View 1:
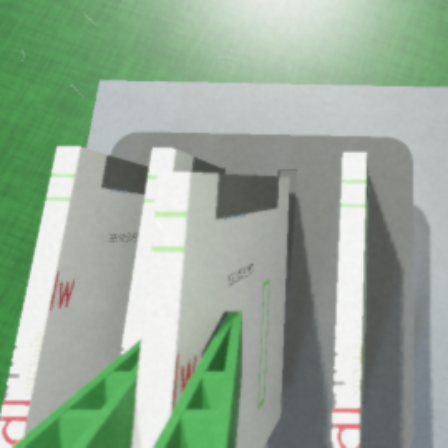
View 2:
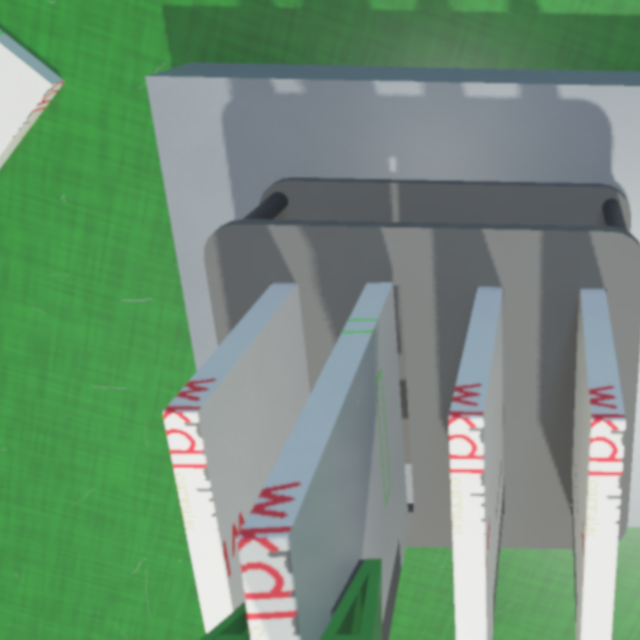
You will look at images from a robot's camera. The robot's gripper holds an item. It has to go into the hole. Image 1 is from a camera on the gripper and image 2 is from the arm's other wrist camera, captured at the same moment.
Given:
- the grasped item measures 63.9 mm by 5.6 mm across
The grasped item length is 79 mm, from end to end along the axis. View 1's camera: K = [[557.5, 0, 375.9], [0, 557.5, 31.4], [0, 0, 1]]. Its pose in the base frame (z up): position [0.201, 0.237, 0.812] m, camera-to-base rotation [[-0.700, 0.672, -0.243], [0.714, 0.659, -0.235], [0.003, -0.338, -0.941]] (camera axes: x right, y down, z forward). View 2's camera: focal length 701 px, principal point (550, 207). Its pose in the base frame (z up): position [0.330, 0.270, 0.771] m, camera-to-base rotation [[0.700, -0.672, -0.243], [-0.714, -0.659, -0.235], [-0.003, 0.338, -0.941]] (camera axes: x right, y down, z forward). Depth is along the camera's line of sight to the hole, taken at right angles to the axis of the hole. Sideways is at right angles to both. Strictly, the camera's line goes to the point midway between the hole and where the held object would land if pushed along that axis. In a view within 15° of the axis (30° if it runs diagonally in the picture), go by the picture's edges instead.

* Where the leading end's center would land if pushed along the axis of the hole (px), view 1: (279, 288)
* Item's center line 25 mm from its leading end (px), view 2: (369, 480)
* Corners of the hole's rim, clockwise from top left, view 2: (373, 284), (400, 285), (414, 512), (389, 512)
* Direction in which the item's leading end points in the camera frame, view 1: [0.07, 0.26, 0.96]
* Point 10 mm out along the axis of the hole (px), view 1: (274, 281)
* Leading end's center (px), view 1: (276, 290)
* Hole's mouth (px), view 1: (280, 278)
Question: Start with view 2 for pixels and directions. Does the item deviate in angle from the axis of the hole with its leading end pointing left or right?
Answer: Left
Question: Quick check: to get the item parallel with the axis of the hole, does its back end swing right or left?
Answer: Left
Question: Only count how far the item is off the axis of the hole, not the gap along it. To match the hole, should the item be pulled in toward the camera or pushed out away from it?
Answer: Pushed out
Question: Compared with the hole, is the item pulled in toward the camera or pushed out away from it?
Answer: Pulled in
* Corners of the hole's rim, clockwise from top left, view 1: (278, 169), (297, 170), (281, 403), (260, 402)
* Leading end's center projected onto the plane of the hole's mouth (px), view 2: (394, 396)
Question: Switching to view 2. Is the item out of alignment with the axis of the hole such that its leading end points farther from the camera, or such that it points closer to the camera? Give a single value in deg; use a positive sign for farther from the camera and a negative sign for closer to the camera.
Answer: 6
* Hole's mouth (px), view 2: (395, 406)
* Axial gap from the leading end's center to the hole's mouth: 6 mm
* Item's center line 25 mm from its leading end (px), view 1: (251, 309)
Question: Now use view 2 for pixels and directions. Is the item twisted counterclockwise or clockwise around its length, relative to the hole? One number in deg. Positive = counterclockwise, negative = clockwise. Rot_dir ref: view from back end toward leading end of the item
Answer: 1
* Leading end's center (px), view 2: (389, 411)
